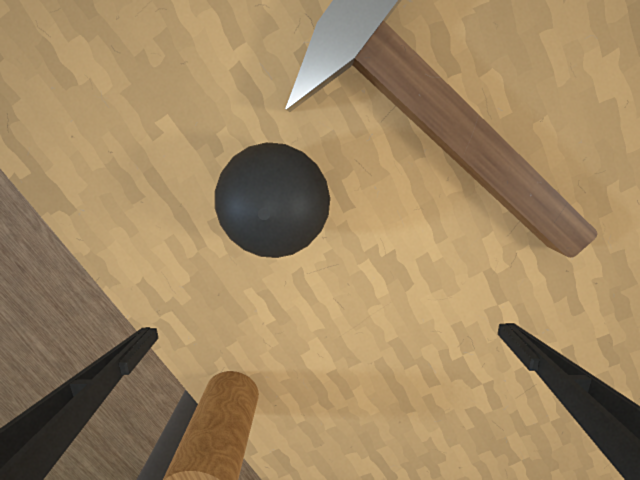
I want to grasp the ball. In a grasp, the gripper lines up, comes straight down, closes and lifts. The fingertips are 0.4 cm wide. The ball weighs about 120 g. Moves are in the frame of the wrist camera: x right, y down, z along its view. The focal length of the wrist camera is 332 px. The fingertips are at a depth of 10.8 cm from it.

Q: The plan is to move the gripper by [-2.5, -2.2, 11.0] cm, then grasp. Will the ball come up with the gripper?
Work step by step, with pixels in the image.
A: Open fingertips: [201, 252] and [368, 249]
Their height above the table: 3.9 cm
Way in: clear.
The fingers overlap it by 1.6 cm from their tips.
They only catch its edge, so the first finger pushes it aside.
Answer: No.
